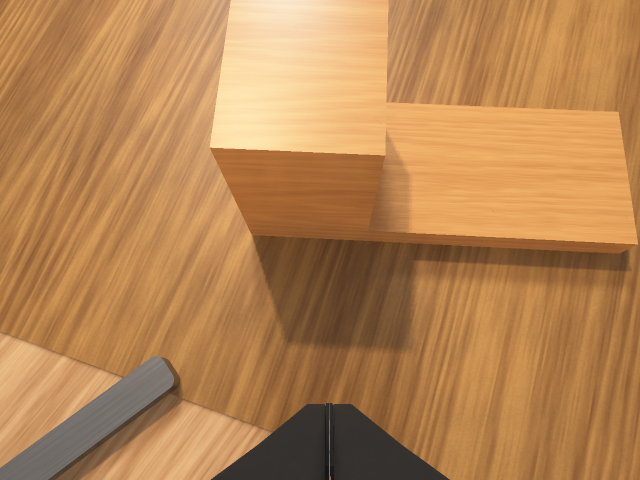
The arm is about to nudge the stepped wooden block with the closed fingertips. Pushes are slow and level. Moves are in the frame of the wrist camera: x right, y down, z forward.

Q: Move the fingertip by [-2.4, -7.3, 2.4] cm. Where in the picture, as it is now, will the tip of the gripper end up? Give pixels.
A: [256, 173]

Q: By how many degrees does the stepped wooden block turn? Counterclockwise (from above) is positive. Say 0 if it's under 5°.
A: -9

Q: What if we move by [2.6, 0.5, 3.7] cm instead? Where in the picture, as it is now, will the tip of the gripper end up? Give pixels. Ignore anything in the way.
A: [399, 389]

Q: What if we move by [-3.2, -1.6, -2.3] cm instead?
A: [200, 379]
